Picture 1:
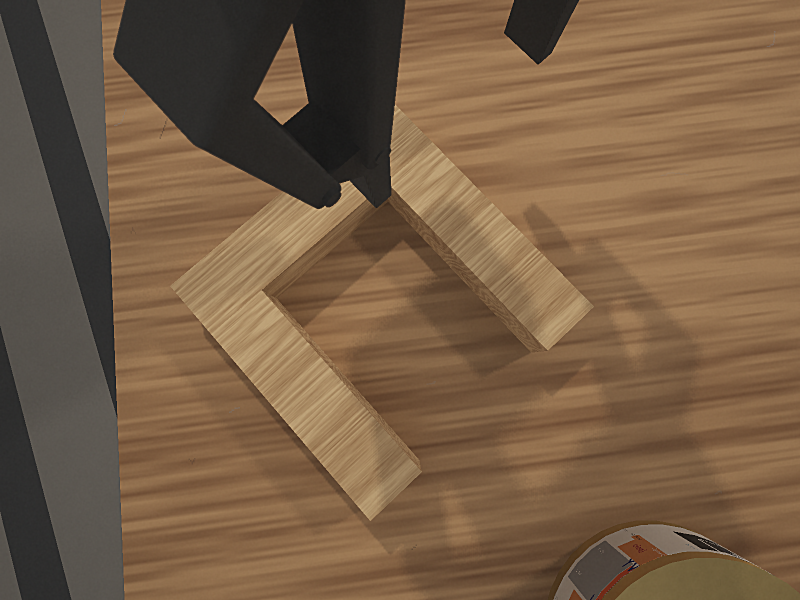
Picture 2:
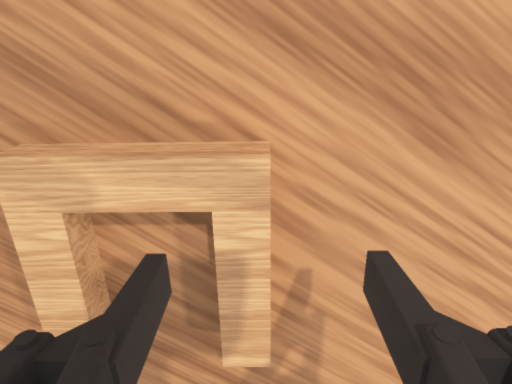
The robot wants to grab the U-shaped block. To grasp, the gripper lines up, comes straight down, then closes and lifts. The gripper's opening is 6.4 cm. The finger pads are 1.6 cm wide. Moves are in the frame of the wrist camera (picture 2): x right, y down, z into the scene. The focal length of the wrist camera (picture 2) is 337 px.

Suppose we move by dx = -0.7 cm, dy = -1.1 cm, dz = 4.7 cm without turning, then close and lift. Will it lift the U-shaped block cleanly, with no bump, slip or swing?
Yes.

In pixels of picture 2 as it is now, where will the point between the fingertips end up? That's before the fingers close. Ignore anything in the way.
(248, 225)
